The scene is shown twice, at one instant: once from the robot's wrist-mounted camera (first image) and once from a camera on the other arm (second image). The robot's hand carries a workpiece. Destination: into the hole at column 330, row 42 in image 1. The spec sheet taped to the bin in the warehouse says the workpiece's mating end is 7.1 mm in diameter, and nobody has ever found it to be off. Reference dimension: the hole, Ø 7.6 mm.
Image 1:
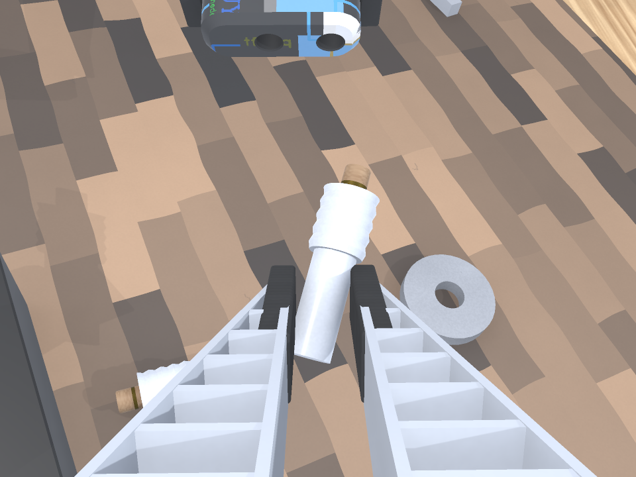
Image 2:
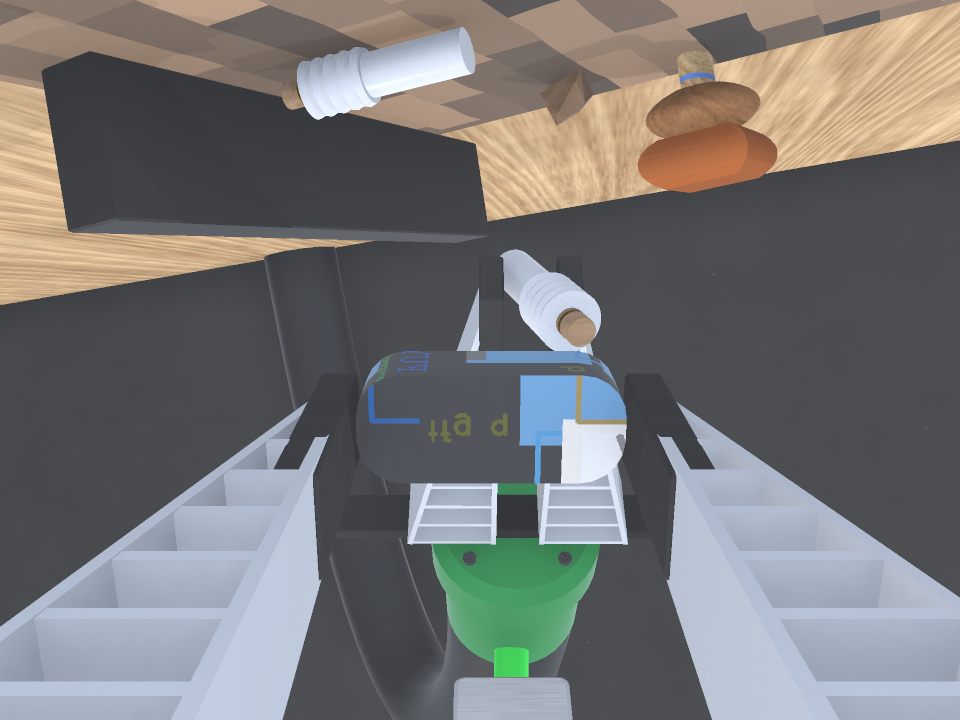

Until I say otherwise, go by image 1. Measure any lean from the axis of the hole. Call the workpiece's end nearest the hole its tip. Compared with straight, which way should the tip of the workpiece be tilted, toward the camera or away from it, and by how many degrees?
Away from the camera, 3°
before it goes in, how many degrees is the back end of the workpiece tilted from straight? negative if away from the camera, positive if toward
-3°
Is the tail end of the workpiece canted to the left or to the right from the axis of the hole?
Left
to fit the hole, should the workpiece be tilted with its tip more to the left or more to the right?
left
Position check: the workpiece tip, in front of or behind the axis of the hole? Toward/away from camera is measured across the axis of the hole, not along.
Behind
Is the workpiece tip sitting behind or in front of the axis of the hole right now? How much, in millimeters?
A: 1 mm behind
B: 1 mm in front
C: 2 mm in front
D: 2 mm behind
A
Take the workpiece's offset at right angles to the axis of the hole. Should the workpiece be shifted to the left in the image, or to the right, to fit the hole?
It should be shifted to the left.
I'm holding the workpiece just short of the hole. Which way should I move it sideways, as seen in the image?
Left.
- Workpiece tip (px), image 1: x=358, y=169
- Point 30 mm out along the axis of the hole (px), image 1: x=332, y=136
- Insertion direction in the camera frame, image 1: [-0.01, -0.95, 0.31]
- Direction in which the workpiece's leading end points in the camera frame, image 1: [0.26, -0.94, 0.23]
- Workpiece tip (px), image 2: x=581, y=332
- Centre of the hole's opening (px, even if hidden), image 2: x=566, y=394
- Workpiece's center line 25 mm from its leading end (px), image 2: x=545, y=299
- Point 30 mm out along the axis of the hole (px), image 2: x=554, y=347
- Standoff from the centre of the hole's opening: 40 mm
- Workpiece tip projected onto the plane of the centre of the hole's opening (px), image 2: x=604, y=392
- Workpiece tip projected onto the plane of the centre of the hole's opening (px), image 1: x=354, y=43
